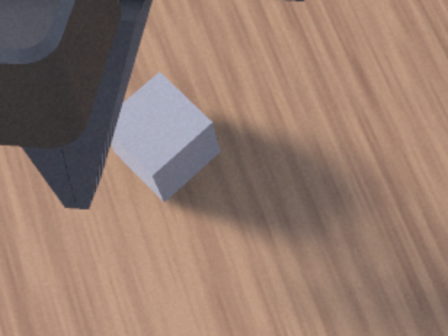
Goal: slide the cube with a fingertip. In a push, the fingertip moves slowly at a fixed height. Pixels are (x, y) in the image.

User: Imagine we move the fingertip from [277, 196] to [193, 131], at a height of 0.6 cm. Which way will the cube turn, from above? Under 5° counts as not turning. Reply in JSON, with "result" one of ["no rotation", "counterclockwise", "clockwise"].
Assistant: {"result": "counterclockwise"}
